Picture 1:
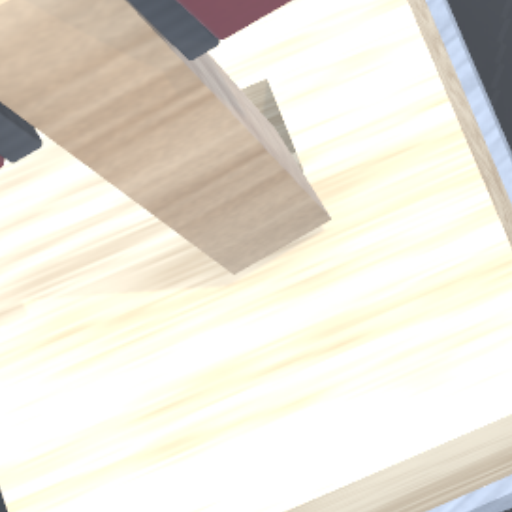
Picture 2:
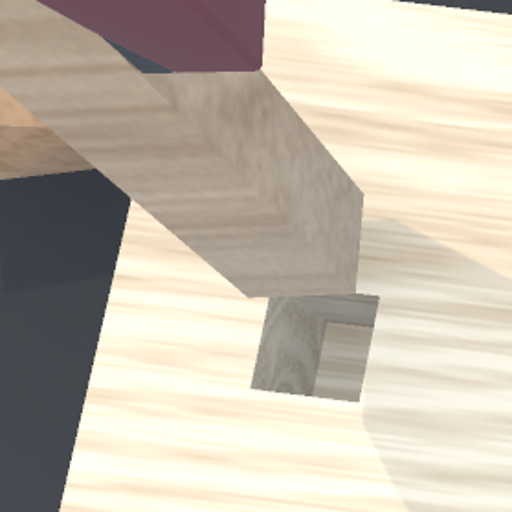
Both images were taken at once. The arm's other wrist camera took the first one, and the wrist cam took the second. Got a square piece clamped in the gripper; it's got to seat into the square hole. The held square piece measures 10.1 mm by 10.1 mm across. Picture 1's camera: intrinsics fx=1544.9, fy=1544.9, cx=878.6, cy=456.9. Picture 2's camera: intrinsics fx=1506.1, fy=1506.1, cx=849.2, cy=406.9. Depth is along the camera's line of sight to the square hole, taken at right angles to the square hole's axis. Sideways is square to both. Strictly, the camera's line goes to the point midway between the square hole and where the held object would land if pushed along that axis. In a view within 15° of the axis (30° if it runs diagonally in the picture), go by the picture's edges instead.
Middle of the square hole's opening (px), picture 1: (233, 146)
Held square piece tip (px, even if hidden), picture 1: (256, 203)
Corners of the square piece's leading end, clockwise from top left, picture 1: (189, 187), (274, 139), (324, 218), (238, 267)
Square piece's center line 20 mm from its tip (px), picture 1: (180, 132)
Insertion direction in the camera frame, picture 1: [0.01, 0.19, 0.98]
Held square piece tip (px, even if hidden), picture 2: (309, 248)
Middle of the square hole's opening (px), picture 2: (315, 342)
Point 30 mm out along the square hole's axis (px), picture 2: (175, 249)
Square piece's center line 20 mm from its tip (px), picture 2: (212, 150)
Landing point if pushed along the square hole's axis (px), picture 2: (322, 259)
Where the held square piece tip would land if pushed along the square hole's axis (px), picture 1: (271, 216)
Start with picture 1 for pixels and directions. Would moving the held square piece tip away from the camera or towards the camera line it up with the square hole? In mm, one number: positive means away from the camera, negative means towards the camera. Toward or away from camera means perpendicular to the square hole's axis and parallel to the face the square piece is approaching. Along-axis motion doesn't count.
+7.8
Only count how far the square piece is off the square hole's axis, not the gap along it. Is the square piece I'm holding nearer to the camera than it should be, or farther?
It's nearer than it should be.
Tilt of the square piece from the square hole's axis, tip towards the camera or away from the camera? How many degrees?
7° away
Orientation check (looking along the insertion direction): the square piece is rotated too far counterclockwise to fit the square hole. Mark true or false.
True
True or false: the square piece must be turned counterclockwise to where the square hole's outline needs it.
False
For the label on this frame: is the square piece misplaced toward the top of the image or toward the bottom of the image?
Bottom
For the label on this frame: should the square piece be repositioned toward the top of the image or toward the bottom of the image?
Top
